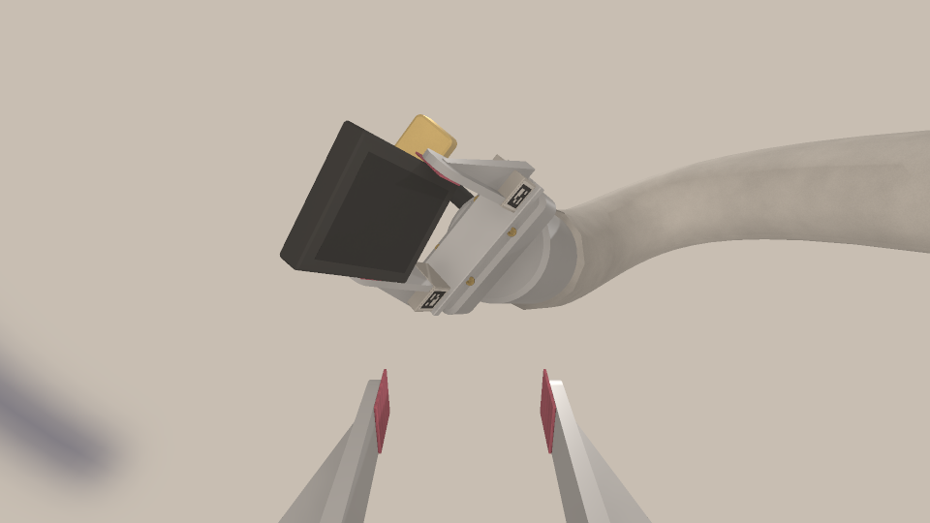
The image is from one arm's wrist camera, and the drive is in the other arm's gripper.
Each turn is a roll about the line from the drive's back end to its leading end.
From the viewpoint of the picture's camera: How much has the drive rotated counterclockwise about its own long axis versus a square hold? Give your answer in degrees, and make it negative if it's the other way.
12
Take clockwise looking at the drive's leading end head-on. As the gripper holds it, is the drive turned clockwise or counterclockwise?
counterclockwise
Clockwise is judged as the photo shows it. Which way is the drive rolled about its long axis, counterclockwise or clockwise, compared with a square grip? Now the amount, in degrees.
counterclockwise, 12°
